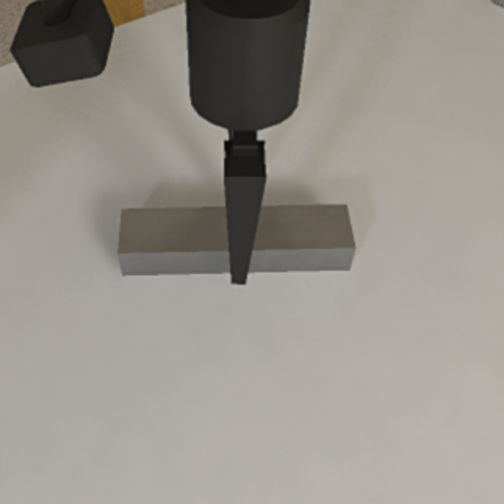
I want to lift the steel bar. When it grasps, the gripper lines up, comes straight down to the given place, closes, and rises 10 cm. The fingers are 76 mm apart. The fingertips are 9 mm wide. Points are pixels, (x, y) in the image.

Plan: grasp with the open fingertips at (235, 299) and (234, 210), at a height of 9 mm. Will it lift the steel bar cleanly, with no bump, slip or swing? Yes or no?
Yes
